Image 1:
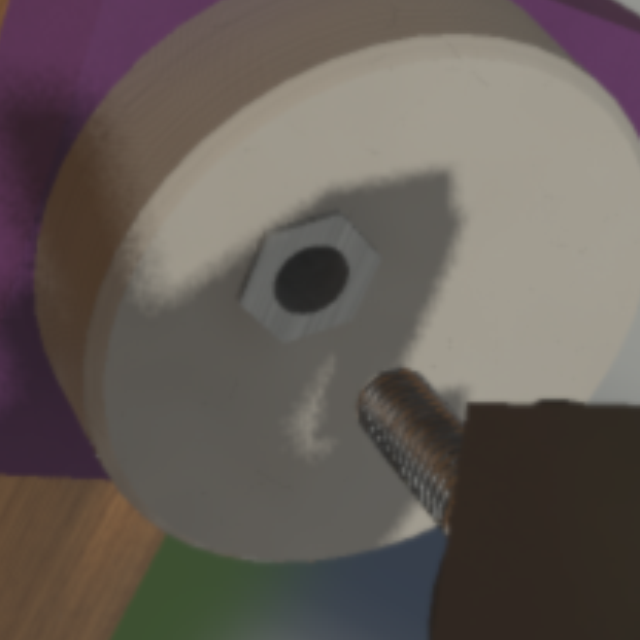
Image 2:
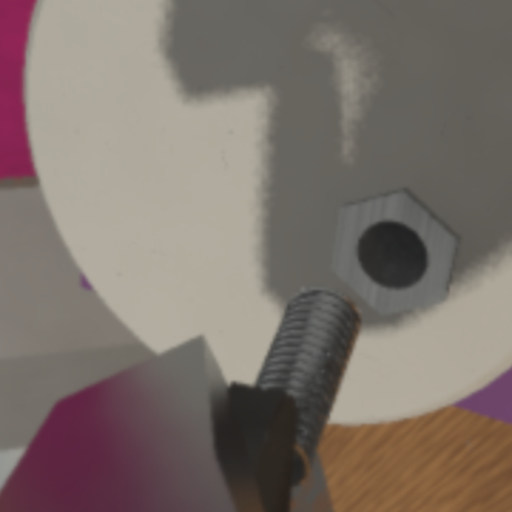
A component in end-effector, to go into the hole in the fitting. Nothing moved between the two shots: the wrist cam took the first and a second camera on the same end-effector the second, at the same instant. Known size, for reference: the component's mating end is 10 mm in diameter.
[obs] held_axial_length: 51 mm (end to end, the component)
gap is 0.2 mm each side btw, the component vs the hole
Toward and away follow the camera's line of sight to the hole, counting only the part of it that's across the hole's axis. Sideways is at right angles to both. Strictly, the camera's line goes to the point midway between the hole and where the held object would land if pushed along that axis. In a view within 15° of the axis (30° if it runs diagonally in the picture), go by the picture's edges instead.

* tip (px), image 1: (392, 402)
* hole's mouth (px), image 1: (311, 280)
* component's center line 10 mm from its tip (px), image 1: (425, 442)
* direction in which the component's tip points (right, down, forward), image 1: [-0.46, -0.56, 0.69]
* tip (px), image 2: (324, 315)
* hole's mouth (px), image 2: (392, 255)
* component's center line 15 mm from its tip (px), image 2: (293, 394)
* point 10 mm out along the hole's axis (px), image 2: (367, 286)
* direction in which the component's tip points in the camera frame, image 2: [0.31, -0.70, 0.64]
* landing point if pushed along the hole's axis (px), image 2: (385, 241)
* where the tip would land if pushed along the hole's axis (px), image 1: (315, 293)
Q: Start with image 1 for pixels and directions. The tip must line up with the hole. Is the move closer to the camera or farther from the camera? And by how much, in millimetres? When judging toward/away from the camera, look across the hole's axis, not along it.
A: 2.1 mm closer
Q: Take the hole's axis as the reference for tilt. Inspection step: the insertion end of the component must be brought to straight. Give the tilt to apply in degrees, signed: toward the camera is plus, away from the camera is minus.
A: 13°
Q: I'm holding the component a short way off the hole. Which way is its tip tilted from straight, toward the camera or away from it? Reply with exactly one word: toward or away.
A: away
